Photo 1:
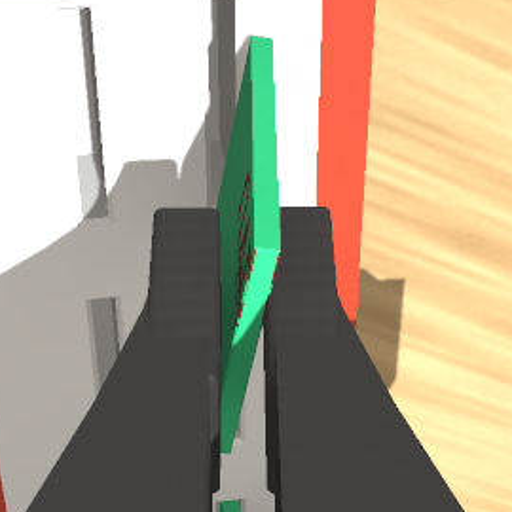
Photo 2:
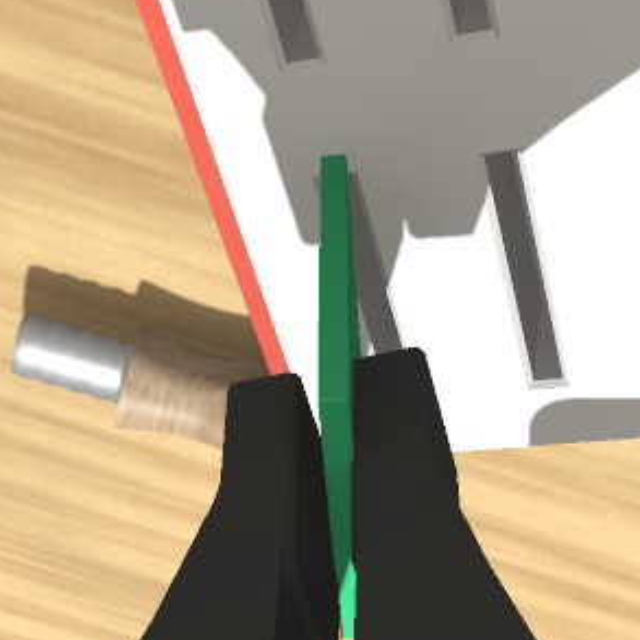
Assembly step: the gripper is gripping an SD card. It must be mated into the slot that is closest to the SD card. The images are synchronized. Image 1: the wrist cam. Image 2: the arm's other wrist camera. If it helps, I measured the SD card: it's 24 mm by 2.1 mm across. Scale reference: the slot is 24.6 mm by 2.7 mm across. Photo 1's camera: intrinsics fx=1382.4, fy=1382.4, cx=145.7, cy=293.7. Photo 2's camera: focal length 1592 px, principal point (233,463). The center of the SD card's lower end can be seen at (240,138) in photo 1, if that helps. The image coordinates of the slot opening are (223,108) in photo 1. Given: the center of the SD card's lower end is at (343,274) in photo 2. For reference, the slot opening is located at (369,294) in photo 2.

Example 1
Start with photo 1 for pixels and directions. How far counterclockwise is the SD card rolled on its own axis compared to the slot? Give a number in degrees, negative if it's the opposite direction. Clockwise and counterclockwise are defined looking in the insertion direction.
-10

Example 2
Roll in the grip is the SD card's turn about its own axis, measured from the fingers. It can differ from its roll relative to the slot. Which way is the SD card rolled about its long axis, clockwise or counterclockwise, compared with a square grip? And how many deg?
10° clockwise

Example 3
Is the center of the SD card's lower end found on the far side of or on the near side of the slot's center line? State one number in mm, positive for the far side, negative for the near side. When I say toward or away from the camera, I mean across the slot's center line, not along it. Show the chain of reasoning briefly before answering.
Photo 1: leading end at (240,138), slot at (223,108)
Photo 2: leading end at (343,274), slot at (369,294)
Let g be the gap along the axis, d the offset away from photo 1's camera, and s the offset to the right in photo 1
s ≈ 0.8 mm
In photo 1 it looks 3.4 mm out along the axis: 0.55 g + 0.84 d = 3.4
In photo 2 it looks -1.2 mm out along the axis: 0.64 g - 0.62 d + 0.45 s = -1.2
Solving: g = 0.9 mm, d = 3.5 mm
Answer: 3.5

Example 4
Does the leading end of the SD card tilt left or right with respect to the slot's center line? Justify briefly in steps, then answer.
Leading end at (240,138)
30 mm back along its center line: (241,342)
If it were straight, that would be at (298,333)
The difference has a component of 57.8 px left
At about 11.86 px/mm, that's 57.8 / 11.86 = 4.9 mm
Its tail end leans asin(4.9 / 30) = 9° that way, so its leading end points right
Answer: Right
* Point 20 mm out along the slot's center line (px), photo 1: (258,228)
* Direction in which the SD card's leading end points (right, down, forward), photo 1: [0.05, -0.66, 0.75]
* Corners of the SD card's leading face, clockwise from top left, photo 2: (320,154), (346,152), (363,381), (340,382)
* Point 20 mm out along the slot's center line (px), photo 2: (335,451)
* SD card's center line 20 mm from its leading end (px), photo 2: (343,421)
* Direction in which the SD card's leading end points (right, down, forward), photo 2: [0.05, -0.66, 0.75]
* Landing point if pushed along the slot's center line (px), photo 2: (344,267)
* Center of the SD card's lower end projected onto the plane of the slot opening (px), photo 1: (239,133)

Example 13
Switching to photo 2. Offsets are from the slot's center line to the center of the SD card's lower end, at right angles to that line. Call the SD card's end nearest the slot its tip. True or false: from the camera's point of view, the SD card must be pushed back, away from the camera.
True

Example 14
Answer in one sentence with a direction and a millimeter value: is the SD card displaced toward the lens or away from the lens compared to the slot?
It is displaced 2.3 mm toward the lens.

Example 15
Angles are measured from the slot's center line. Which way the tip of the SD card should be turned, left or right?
It should be turned to the right.

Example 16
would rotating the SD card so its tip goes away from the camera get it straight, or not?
no

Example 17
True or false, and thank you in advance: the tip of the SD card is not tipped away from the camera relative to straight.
False

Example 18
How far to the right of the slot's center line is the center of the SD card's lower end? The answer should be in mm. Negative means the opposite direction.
-2.7
